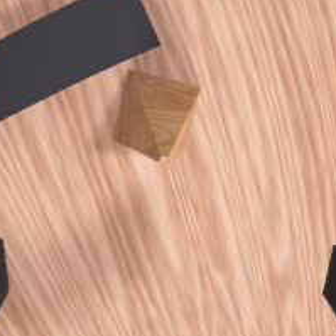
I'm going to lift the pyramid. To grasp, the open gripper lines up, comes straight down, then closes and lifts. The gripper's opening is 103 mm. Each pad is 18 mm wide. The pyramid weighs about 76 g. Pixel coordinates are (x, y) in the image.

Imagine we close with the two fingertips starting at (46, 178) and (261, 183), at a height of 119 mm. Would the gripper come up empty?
Yes.
